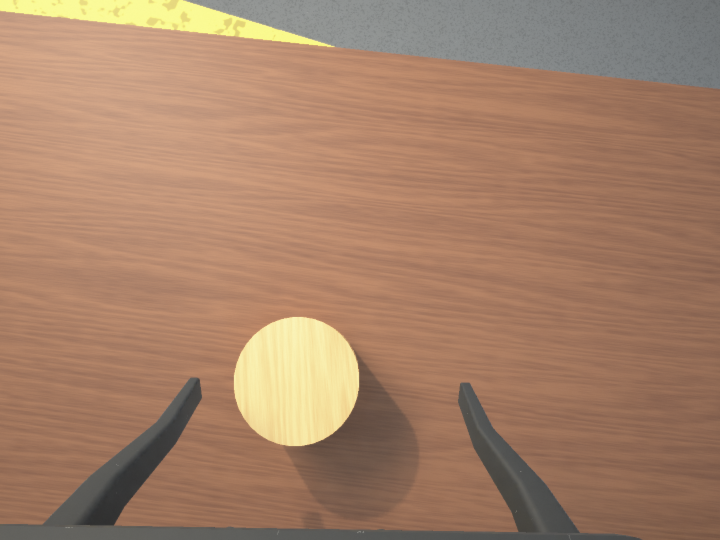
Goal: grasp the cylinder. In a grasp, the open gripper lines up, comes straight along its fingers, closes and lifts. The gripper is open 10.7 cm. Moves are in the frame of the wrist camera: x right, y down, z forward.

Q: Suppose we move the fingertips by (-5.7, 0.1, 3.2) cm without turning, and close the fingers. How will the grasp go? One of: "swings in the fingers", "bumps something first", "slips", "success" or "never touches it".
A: bumps something first
